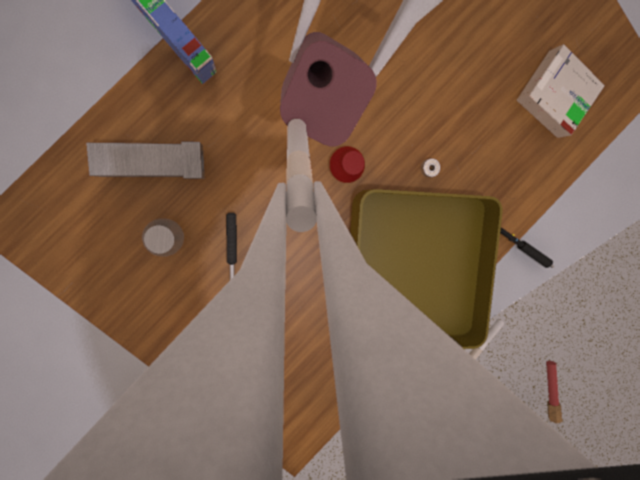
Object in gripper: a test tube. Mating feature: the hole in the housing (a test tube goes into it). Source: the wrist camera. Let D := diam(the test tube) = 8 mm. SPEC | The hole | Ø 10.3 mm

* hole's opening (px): (320, 74)
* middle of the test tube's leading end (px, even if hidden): (296, 127)
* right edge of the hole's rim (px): (332, 74)
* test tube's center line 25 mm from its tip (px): (297, 148)
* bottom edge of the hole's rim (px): (320, 88)
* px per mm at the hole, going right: 2.5
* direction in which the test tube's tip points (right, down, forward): [-0.07, -0.58, 0.81]
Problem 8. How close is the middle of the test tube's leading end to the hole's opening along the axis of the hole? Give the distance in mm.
Can't tell exactly when looking along the axis: probably 0 to 12 mm. A side view would help.
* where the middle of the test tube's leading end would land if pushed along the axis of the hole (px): (296, 125)
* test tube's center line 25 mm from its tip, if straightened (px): (297, 148)
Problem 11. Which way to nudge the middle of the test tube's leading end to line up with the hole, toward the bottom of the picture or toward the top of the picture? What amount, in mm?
20.4 mm up
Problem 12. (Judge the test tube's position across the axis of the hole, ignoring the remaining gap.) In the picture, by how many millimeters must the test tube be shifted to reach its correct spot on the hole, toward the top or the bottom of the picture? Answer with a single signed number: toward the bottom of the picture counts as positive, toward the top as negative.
-20.4 mm
